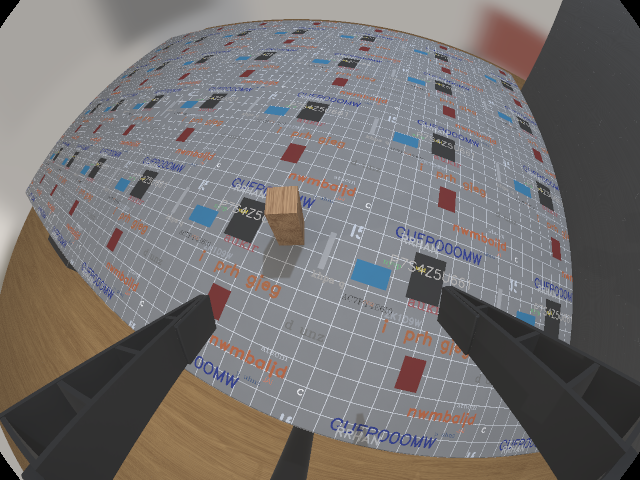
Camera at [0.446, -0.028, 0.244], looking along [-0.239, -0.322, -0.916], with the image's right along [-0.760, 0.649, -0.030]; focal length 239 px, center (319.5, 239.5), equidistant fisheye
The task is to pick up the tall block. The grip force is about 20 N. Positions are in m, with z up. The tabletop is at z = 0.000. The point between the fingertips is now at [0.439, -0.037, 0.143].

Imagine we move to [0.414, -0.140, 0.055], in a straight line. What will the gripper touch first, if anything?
Nothing

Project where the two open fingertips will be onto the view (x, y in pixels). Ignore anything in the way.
[223, 219] and [329, 214]

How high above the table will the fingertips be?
0.055 m

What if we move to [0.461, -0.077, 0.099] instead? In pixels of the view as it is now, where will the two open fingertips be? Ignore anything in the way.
[190, 291] and [341, 291]

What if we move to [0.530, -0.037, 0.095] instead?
[158, 388] and [297, 410]

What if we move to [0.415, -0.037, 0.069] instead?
[283, 304] and [417, 296]

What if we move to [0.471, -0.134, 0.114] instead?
[143, 234] and [267, 227]

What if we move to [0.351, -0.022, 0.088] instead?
[363, 256] and [483, 249]

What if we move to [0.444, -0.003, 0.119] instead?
[263, 372] and [452, 357]

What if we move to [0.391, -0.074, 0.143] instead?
[251, 197] and [439, 193]

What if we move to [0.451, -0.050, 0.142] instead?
[183, 303] and [401, 301]
